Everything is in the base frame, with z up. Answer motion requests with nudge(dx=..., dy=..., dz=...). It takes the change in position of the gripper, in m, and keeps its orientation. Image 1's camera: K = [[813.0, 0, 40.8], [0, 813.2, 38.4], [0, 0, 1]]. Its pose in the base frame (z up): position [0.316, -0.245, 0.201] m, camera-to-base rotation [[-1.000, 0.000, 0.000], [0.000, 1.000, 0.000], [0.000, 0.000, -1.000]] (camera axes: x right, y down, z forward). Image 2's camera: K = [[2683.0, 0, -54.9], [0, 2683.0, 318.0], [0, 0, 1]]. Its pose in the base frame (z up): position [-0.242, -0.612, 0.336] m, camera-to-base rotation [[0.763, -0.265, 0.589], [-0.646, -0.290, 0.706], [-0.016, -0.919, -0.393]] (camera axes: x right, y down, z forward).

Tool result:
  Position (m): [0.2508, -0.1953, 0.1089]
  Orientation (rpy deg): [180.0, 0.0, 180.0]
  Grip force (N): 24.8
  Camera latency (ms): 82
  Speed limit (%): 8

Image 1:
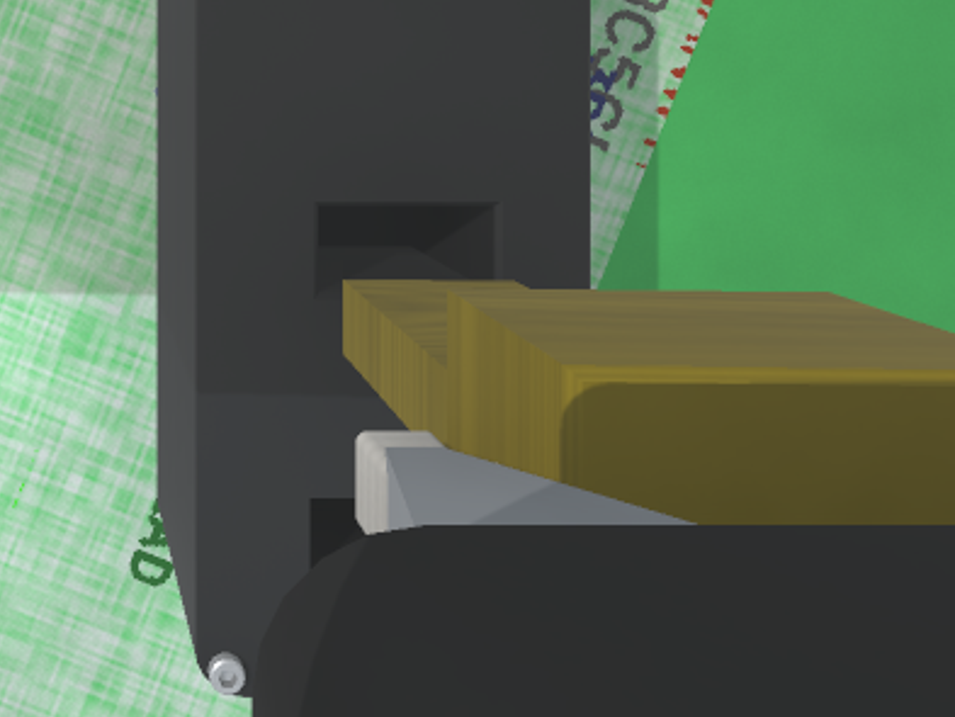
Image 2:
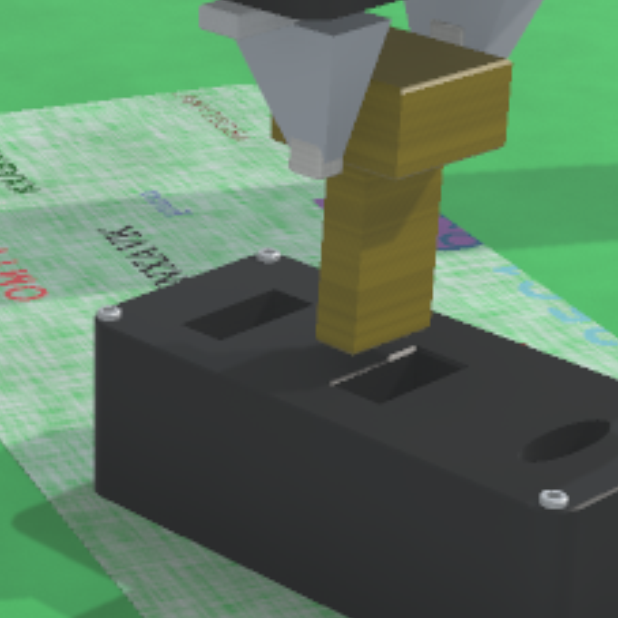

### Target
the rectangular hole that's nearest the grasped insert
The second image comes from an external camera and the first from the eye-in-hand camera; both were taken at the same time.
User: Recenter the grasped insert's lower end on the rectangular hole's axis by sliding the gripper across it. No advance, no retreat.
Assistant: nudge(dx=-0.0004, dy=-0.0093, dz=0.0000)
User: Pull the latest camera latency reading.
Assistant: 82 ms
